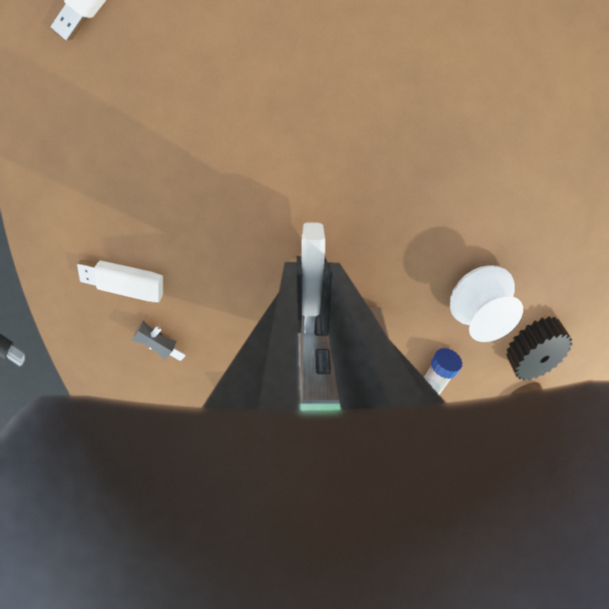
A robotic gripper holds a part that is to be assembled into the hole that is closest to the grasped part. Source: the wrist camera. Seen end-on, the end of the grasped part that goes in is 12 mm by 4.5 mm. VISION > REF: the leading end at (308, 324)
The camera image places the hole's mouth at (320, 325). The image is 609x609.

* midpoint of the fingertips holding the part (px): (310, 282)
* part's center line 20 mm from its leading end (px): (310, 291)
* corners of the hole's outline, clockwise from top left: (315, 316), (325, 316), (326, 335), (315, 334)
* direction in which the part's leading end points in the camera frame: [-0.03, 0.75, 0.66]
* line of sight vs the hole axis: 45°
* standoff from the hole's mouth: 0 mm
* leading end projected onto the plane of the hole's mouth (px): (308, 324)
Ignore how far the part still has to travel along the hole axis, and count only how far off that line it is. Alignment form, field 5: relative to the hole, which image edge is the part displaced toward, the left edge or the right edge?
Left edge
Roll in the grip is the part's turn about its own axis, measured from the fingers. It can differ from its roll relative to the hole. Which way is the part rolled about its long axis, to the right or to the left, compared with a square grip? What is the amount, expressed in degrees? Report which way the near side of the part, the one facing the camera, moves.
0°
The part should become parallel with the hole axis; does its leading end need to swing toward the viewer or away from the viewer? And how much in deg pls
0°
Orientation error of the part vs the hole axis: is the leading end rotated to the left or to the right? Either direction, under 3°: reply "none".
none
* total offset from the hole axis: 6 mm
